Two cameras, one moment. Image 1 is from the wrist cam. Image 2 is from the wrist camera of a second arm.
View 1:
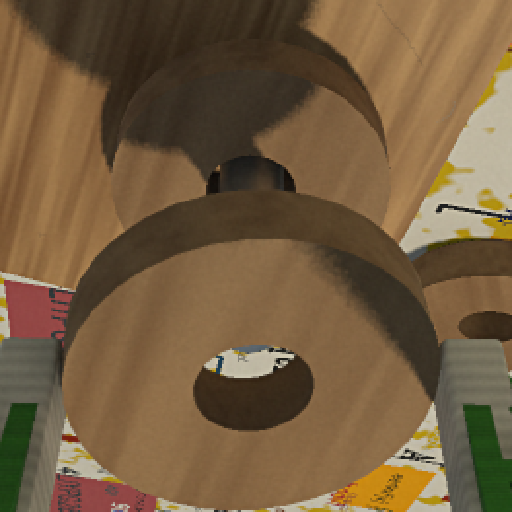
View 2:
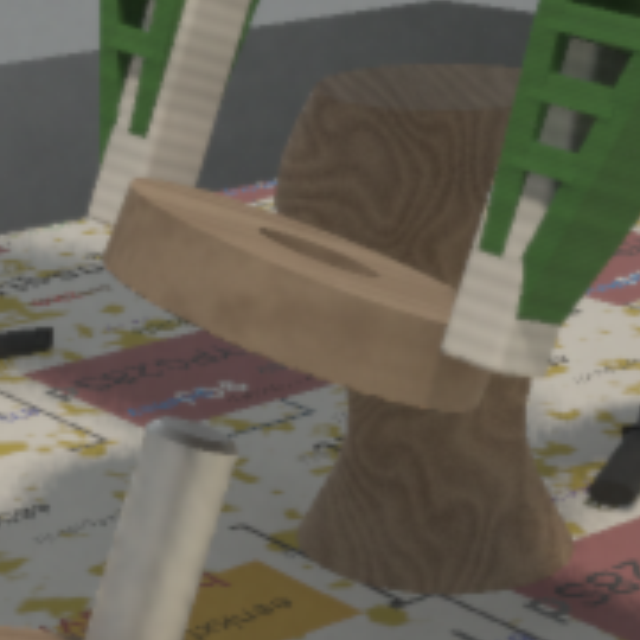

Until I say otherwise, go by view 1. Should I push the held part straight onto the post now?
No. Tilt the held part's back end 5° to the left, pivoting on its leading end. Shift the held part 12.4 mm away from the viewer. Then slide it straight on.
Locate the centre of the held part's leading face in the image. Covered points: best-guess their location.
(247, 336)
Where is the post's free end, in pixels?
(248, 332)
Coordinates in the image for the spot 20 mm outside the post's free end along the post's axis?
(247, 427)
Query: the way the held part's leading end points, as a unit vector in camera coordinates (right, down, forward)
[-0.09, -0.66, 0.75]
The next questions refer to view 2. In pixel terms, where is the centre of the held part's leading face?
(287, 329)
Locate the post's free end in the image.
(195, 429)
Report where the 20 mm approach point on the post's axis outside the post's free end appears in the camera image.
(240, 274)
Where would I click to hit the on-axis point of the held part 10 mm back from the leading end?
(317, 257)
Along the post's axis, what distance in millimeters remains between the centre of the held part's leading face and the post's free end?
13.9 mm
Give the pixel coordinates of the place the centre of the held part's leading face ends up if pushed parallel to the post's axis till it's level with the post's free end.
(257, 433)
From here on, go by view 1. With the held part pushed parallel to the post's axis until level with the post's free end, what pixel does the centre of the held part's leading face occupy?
(248, 272)
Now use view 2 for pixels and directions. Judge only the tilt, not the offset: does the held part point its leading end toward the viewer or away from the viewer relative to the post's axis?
Away
